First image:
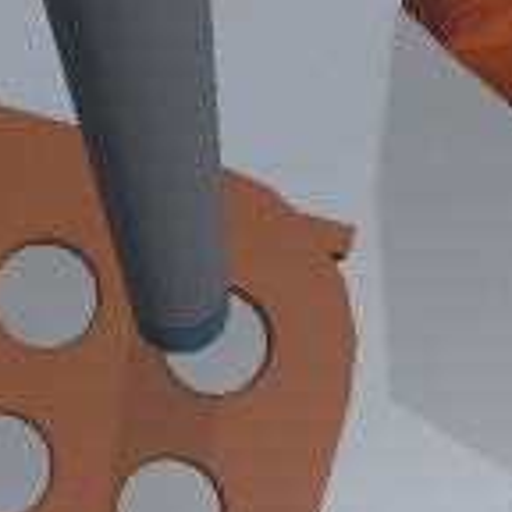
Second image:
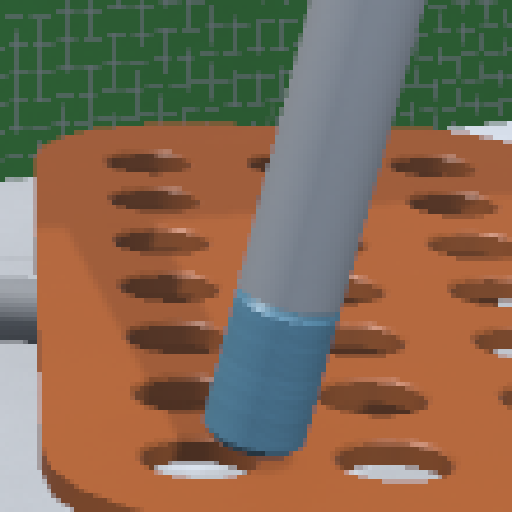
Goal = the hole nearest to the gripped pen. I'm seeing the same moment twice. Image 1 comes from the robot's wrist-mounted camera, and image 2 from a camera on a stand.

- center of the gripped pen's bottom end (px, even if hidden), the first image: (181, 309)
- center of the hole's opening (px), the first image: (217, 340)
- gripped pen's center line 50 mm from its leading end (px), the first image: (155, 158)
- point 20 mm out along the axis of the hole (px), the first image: (250, 318)
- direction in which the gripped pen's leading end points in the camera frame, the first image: [0.17, 0.09, 0.98]
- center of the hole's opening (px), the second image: (199, 456)
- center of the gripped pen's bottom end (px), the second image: (251, 440)
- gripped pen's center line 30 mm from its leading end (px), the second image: (334, 125)
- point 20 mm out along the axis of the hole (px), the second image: (208, 244)
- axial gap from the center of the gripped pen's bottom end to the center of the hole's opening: 0.0023 m
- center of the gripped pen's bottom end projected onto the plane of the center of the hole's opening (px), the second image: (250, 464)
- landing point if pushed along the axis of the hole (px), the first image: (178, 312)
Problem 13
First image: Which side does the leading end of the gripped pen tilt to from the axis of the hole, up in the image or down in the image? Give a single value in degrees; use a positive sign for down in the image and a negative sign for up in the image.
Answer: +6
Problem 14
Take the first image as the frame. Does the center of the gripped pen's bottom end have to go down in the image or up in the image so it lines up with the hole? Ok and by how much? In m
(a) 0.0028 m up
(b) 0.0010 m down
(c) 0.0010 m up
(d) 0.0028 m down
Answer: d
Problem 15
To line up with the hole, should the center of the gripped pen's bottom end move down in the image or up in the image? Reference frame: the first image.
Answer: down
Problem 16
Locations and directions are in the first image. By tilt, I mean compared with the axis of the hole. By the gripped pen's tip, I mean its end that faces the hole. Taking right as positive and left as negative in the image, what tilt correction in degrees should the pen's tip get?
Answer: -10°
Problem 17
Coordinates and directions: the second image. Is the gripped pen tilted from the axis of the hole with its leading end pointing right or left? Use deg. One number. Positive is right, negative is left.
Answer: -11
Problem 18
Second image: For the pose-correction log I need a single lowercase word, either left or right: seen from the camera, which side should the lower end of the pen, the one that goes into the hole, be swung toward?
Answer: right
